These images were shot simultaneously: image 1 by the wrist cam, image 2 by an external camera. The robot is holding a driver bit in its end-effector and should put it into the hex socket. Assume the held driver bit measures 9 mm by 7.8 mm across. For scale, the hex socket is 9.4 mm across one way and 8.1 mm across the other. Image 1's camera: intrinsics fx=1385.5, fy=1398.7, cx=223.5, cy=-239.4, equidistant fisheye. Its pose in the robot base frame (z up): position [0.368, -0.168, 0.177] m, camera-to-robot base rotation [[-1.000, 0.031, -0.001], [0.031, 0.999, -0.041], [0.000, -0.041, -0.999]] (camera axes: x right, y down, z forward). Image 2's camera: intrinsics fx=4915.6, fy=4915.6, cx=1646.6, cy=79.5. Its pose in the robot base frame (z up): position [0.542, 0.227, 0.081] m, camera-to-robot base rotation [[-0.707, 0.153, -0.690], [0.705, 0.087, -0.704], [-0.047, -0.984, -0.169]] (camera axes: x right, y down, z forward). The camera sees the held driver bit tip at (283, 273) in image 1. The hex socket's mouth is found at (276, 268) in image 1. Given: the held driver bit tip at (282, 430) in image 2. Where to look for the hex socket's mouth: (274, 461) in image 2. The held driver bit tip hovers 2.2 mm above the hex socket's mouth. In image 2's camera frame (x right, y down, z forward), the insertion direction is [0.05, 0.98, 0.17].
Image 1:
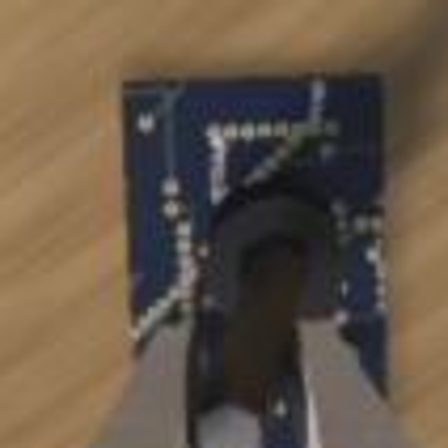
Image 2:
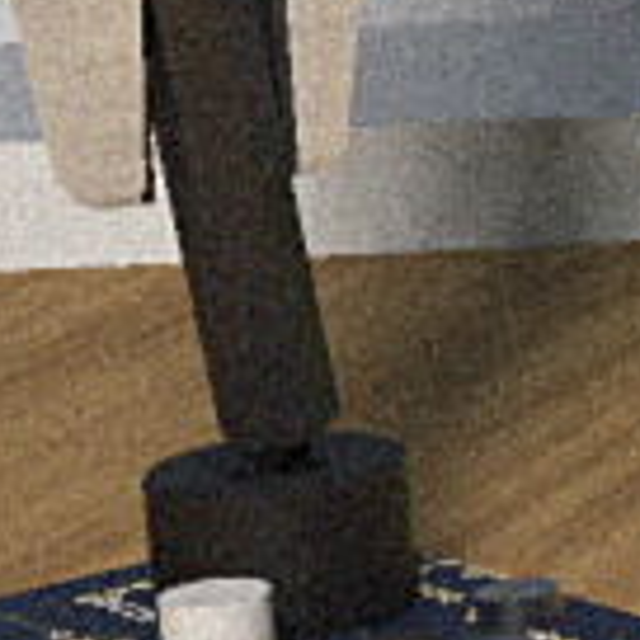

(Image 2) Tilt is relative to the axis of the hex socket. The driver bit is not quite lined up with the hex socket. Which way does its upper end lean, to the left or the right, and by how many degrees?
To the left, 6°
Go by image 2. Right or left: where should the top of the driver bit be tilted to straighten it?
right
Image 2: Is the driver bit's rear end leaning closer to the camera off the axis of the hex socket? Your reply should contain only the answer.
Yes
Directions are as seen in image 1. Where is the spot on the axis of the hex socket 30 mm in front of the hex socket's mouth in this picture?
(285, 348)
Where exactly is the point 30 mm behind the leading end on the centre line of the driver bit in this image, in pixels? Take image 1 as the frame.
(244, 387)
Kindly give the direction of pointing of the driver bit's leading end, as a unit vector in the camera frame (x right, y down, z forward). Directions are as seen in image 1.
[0.19, -0.10, 0.98]
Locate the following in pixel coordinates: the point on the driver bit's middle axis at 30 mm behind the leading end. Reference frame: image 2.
(204, 69)
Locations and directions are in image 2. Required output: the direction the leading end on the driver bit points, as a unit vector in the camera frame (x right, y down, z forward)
[0.08, 0.92, 0.39]
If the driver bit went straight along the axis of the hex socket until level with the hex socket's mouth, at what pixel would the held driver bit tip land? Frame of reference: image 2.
(285, 458)
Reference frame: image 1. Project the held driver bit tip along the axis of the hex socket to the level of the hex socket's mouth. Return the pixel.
(282, 268)
